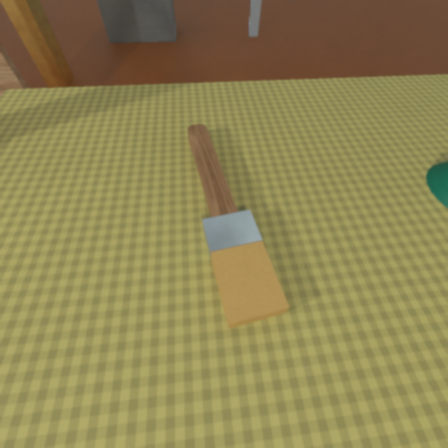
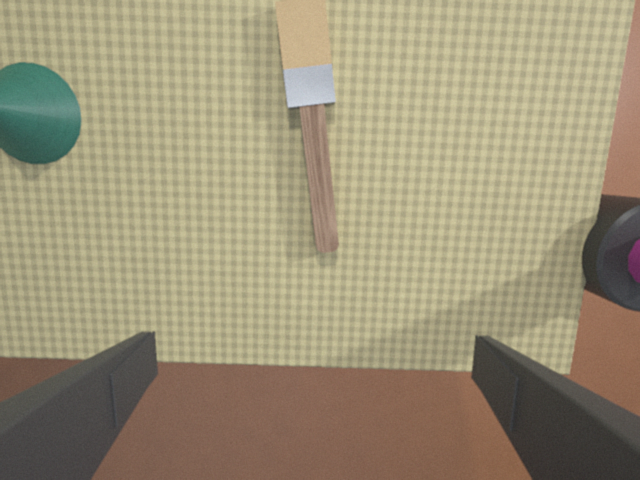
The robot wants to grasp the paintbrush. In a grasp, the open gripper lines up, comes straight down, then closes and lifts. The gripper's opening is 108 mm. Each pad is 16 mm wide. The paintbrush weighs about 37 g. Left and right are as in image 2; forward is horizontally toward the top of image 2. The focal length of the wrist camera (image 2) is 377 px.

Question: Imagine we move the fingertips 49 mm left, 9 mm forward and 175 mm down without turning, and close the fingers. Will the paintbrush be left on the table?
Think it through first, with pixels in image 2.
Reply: Open fingertips: (186, 235) and (323, 237)
Their height above the table: 7 mm
Way in: a finger hits the paintbrush at (323, 228).
Answer: Yes.
